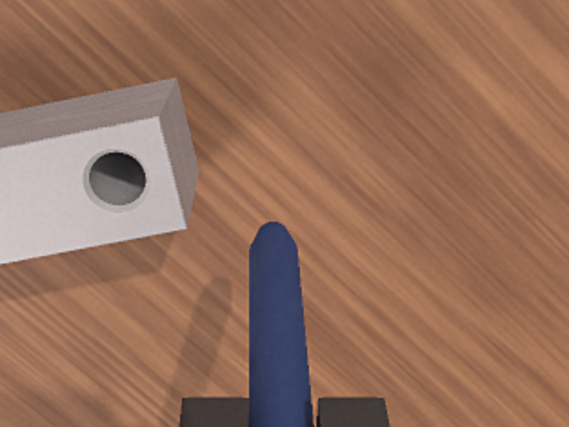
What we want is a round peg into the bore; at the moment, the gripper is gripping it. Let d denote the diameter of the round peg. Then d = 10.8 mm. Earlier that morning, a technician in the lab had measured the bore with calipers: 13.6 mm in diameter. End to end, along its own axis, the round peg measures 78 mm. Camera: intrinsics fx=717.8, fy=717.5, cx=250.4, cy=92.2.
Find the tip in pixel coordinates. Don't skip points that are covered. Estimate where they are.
x=272, y=233

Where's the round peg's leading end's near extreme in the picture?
x=276, y=221

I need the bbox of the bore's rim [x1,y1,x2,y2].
[88, 153, 145, 207]

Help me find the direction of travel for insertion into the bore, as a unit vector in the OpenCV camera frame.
[0.01, -0.25, 0.97]

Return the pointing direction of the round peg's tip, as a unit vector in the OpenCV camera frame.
[0.00, -0.44, 0.90]

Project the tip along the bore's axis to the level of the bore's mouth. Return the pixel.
x=272, y=218

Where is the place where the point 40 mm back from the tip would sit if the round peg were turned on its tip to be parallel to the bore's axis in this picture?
x=278, y=334

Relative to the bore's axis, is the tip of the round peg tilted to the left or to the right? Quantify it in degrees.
left, 3 deg

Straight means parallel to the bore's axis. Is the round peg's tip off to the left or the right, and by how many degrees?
The left, 3°

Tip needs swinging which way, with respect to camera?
Away from the camera.

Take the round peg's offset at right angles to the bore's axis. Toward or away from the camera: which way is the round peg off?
Away from the camera

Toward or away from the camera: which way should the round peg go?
Toward the camera
